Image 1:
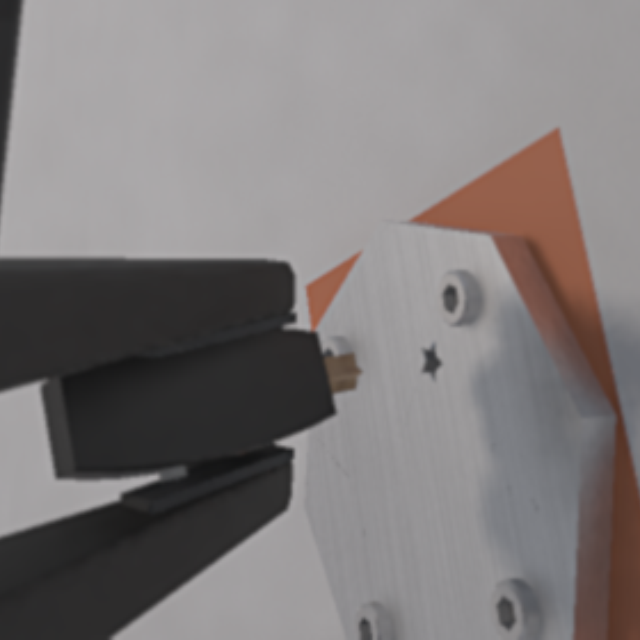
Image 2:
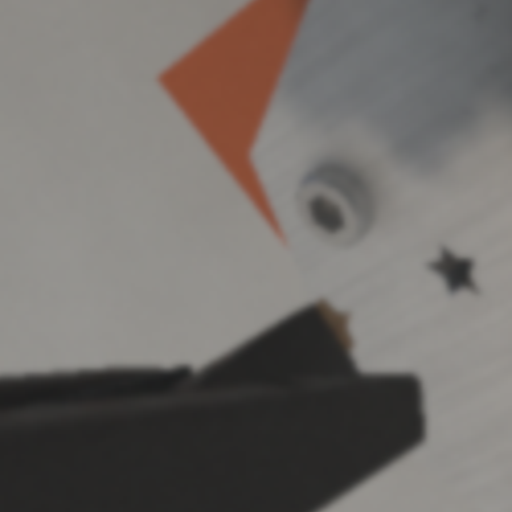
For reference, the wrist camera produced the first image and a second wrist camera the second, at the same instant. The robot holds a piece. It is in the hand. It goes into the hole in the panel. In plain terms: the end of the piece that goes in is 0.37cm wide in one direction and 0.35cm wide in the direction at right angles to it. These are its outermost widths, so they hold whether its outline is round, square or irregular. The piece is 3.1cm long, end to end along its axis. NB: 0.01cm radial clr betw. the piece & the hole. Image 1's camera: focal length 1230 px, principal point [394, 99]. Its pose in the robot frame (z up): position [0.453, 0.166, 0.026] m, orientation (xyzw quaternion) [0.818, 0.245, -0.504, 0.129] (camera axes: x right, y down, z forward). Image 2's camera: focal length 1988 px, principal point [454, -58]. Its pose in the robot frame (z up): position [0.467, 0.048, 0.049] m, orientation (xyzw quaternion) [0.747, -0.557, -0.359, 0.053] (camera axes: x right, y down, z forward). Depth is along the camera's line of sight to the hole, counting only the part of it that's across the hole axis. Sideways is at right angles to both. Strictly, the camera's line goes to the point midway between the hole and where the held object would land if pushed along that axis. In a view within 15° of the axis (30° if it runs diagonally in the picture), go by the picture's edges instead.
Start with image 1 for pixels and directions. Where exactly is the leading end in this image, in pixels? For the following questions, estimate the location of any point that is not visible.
[352, 370]
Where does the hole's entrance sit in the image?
[430, 362]
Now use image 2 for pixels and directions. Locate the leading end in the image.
[333, 324]
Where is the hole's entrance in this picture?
[453, 271]
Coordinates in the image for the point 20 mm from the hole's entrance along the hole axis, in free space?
[279, 450]
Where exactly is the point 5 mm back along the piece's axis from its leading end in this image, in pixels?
[289, 362]
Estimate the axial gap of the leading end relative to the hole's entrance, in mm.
12 mm
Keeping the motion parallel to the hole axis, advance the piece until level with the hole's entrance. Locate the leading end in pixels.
[432, 227]
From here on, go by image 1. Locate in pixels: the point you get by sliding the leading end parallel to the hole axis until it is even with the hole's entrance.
[449, 364]
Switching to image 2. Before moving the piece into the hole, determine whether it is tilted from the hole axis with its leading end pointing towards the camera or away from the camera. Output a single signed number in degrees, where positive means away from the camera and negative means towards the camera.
8
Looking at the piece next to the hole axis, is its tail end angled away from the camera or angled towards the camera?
Towards
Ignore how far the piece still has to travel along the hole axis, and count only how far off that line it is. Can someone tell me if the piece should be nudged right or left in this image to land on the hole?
It should be nudged right.
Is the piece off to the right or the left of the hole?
It's off to the left.
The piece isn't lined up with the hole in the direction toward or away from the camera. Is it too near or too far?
Too near
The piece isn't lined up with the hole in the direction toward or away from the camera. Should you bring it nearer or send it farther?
Farther
